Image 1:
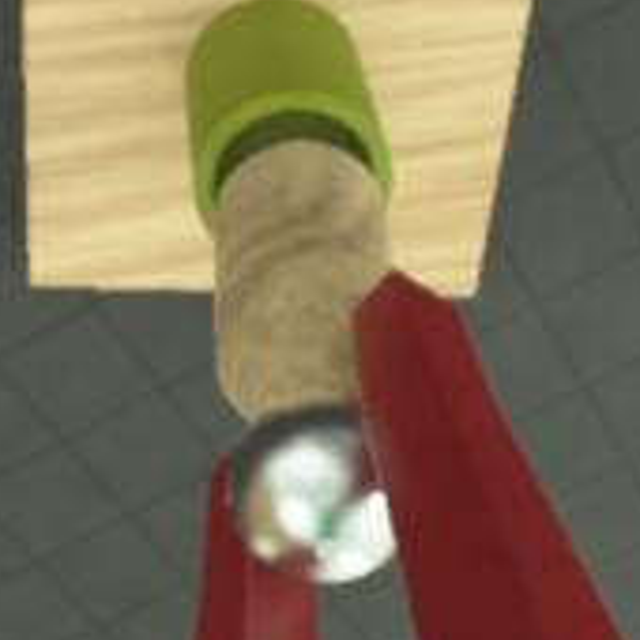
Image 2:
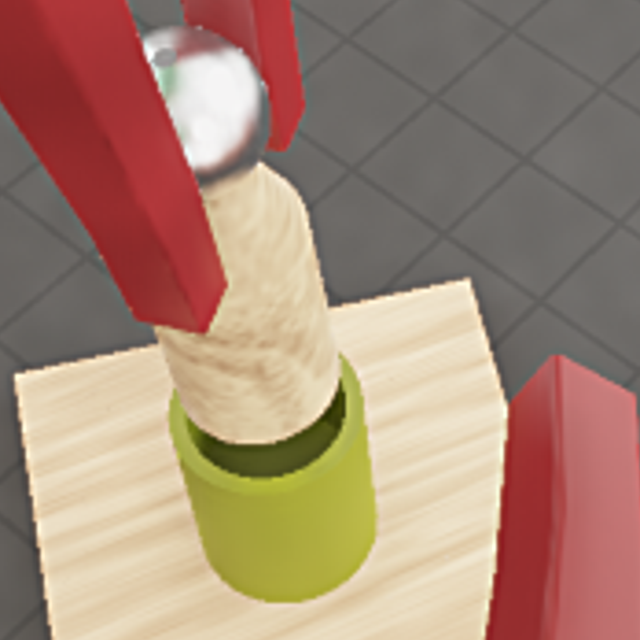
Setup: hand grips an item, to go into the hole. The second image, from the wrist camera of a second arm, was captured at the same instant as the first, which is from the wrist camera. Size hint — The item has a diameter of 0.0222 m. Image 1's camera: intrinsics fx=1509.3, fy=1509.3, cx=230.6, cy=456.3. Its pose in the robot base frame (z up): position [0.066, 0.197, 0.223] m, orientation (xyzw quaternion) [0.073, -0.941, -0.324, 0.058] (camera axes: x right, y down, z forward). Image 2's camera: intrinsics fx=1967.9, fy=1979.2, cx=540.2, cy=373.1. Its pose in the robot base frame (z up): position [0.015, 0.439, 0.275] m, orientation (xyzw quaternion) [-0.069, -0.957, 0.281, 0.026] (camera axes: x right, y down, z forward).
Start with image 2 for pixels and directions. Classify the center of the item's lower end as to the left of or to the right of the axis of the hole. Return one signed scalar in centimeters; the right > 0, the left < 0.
0.00

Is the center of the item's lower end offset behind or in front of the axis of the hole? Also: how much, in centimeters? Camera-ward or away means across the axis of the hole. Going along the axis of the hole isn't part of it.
0.00 cm
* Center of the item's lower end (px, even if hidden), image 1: (299,216)
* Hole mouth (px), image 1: (293,185)
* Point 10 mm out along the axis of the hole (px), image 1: (300,221)
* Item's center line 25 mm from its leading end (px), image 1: (309,322)
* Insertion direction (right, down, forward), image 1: [-0.06, -0.62, 0.78]
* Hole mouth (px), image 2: (266,408)
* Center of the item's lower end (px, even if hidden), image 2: (259,374)
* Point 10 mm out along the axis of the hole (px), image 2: (258,369)
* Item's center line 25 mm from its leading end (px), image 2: (227,270)
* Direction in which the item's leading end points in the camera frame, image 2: [0.04, 0.52, 0.85]
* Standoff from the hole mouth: 0.87 cm
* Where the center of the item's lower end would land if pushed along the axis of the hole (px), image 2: (266,408)
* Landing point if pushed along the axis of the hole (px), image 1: (293,185)
